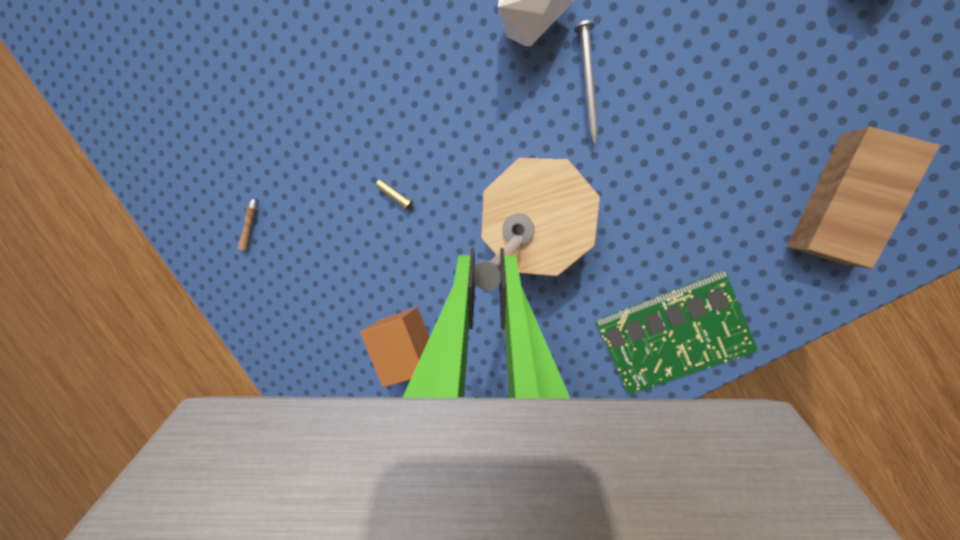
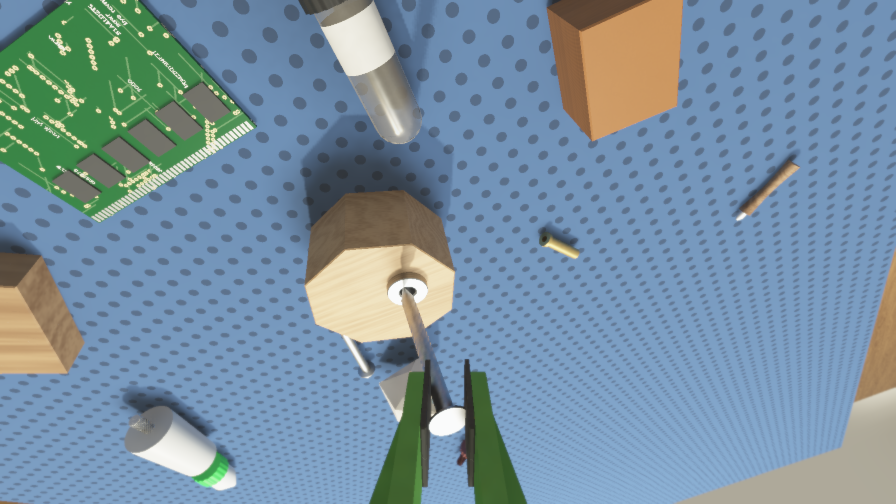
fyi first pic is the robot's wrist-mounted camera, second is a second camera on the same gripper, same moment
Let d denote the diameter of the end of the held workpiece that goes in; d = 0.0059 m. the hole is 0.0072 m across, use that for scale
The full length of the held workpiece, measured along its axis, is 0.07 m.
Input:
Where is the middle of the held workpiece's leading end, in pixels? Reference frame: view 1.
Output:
(520, 236)
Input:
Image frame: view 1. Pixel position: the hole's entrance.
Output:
(518, 229)
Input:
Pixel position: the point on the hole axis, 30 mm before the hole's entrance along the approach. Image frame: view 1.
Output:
(513, 232)
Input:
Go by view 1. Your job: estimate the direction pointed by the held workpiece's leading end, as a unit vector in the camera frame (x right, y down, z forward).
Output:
[0.29, -0.33, 0.90]
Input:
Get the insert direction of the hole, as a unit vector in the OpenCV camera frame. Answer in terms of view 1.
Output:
[0.17, -0.16, 0.97]
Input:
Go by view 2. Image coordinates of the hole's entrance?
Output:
(407, 292)
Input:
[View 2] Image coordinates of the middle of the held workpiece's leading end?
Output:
(403, 287)
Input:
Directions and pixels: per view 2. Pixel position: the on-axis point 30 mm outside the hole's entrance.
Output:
(415, 348)
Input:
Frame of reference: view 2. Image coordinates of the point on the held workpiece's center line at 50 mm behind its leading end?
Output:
(432, 372)
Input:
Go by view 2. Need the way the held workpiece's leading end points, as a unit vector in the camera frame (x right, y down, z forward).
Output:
[-0.29, -0.52, 0.80]
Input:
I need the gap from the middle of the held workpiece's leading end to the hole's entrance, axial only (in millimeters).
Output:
0.3 mm
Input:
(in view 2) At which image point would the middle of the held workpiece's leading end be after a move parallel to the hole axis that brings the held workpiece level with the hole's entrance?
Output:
(403, 287)
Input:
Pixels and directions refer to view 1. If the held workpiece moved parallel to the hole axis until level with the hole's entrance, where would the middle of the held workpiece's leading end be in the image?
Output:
(520, 236)
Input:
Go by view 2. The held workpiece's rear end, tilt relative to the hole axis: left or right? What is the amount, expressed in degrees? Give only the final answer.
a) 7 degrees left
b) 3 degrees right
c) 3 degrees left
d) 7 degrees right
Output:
d
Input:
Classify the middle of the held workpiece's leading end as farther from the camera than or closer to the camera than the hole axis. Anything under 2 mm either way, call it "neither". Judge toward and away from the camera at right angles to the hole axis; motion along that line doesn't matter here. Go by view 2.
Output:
closer
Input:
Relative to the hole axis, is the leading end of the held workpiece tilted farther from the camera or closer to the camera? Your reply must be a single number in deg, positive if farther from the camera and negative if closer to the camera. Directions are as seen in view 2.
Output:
10
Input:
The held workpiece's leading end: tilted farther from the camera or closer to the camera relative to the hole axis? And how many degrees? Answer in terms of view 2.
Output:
farther, 10 degrees
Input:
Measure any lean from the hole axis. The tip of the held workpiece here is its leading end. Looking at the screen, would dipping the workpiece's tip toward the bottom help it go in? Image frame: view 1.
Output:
Yes
